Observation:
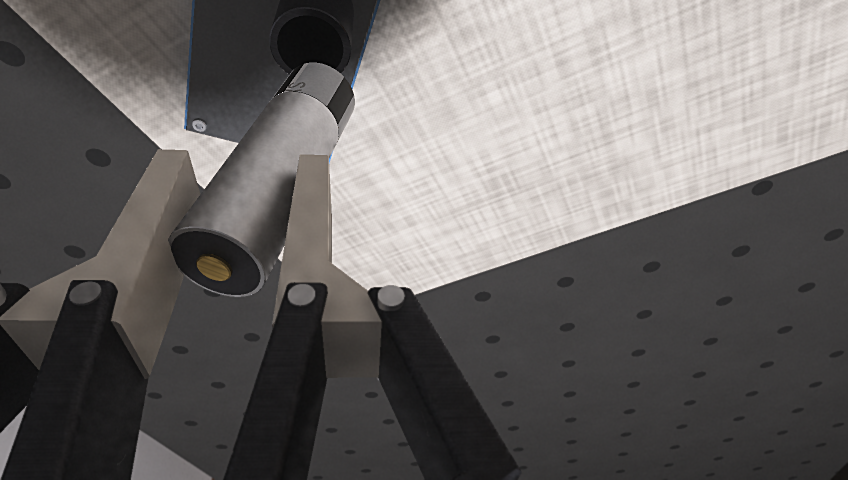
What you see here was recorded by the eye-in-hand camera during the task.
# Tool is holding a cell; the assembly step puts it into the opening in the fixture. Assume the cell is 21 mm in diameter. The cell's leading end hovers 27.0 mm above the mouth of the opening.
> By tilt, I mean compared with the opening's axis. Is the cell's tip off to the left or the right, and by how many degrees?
The right, 13.5°
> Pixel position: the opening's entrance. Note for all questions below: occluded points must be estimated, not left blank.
(310, 47)
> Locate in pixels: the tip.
(321, 95)
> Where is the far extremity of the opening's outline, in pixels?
(306, 76)
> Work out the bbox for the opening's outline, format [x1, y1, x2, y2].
[277, 15, 343, 77]
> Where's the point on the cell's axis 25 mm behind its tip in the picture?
(291, 142)
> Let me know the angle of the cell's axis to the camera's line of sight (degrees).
35.9°
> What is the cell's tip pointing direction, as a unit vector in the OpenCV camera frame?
[0.18, -0.69, 0.70]
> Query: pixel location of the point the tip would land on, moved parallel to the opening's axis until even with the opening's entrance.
(327, 51)
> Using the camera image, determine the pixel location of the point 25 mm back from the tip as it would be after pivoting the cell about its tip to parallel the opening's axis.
(314, 146)
